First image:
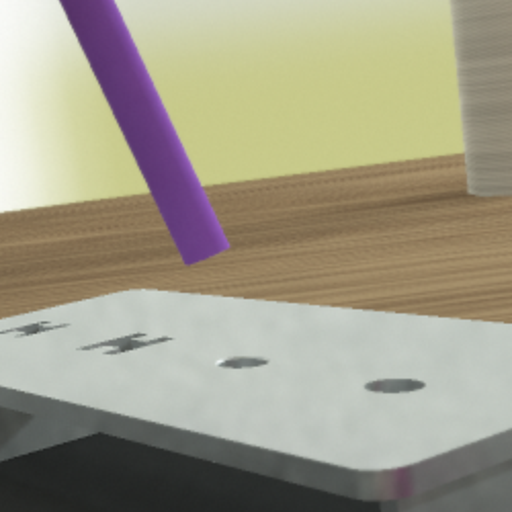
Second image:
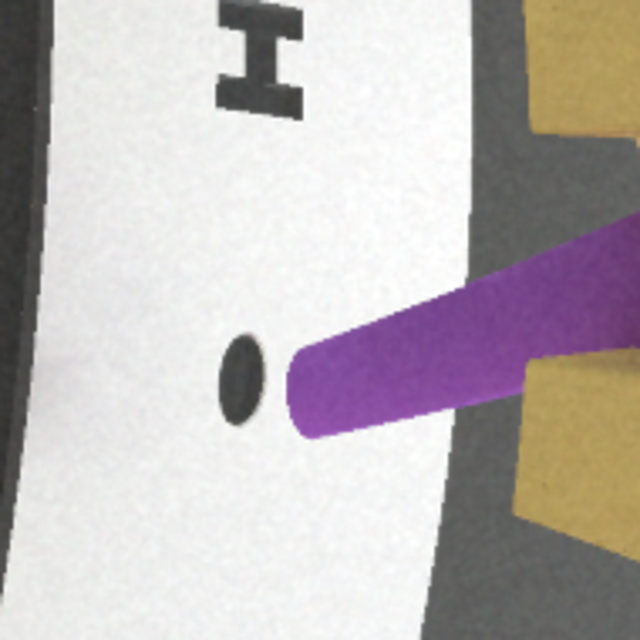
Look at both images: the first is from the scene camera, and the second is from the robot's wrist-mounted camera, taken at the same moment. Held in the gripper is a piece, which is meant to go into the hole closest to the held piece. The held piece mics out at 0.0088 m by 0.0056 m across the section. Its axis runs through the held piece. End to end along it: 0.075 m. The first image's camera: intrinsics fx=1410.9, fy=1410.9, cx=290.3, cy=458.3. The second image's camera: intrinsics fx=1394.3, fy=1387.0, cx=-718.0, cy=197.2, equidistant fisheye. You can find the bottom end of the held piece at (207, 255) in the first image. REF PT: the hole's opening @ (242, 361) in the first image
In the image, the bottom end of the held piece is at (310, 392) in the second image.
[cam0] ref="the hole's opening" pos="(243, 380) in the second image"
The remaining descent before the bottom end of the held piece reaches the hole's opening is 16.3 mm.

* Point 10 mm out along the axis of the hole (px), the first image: (233, 294)
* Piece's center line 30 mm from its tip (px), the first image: (113, 56)
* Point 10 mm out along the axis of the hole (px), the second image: (298, 388)
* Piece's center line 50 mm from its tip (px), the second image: (621, 293)
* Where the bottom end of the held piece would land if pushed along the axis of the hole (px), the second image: (218, 378)
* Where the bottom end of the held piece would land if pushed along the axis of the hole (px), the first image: (223, 367)
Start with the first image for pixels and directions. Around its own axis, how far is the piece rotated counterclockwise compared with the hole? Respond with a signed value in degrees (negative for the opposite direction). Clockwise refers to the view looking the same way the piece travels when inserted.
5
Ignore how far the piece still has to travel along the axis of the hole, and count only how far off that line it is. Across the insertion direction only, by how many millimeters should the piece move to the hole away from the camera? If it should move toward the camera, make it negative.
+1.9 mm
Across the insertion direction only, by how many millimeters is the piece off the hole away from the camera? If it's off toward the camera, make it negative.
-1.9 mm
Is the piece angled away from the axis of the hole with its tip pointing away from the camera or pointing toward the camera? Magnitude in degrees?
Toward, 2°
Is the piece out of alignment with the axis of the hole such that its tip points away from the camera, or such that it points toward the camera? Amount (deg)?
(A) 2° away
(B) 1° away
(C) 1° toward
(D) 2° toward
D
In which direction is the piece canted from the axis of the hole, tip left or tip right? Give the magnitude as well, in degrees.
Right, 17°
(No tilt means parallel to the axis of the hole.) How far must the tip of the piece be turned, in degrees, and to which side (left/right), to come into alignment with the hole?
17 degrees, left
